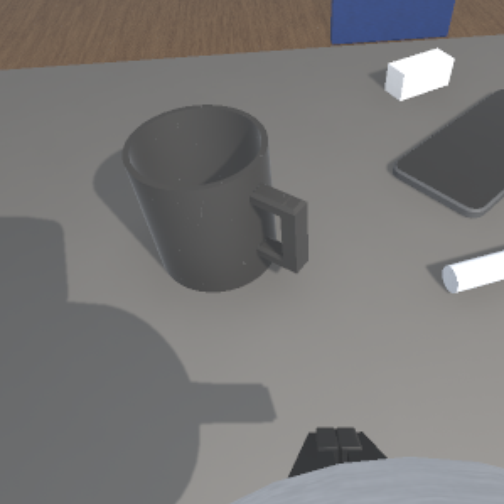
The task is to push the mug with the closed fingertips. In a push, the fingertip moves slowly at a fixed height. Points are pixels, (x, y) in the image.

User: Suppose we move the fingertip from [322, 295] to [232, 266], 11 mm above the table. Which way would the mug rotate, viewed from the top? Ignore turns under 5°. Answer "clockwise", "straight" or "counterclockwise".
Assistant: clockwise
